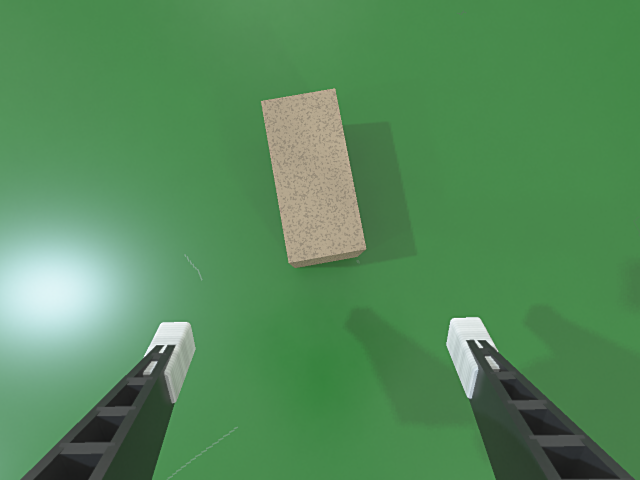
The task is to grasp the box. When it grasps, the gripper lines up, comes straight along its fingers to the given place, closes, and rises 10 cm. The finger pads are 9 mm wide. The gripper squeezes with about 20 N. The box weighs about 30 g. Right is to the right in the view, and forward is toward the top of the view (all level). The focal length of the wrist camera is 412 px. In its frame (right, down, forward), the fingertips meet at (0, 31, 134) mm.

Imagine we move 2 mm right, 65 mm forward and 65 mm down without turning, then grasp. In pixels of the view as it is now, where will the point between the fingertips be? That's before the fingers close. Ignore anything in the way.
(324, 187)

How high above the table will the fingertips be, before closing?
25 mm

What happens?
It's held firmly, and lifts cleanly.

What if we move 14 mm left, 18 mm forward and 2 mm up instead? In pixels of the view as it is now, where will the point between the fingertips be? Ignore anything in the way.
(278, 277)

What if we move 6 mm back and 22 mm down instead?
(320, 342)

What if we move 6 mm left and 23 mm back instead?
(302, 407)

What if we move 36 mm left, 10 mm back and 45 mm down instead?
(236, 347)

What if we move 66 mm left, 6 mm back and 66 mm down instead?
(183, 331)

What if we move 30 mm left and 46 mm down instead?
(251, 323)

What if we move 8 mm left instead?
(296, 334)

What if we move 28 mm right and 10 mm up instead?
(414, 337)
